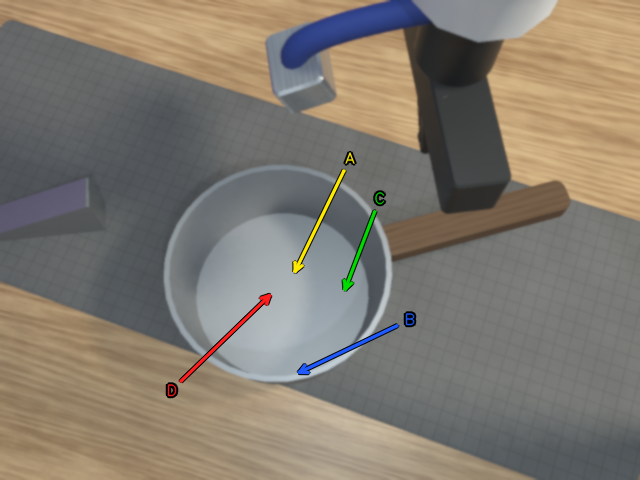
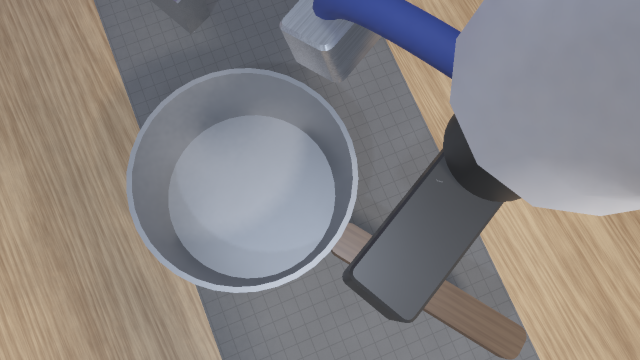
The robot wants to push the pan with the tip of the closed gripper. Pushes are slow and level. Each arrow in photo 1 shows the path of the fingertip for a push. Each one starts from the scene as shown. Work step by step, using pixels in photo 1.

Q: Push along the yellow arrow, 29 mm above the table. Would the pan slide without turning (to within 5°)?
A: Center of mass: [292, 282]
Path: [343, 170] to [295, 271]
The line of the push goes through the center of mass.
That leaves almost no lever to turn it.
Answer: Yes.

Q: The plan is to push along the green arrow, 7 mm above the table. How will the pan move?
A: Center of mass: [292, 282]
Path: [374, 211] to [345, 289]
Looking along the push, its line passes 35 mm left of the center of mass.
Pushing on the left turns it clockwise.
Answer: It slides, and turns clockwise by about 25° (seen from above).
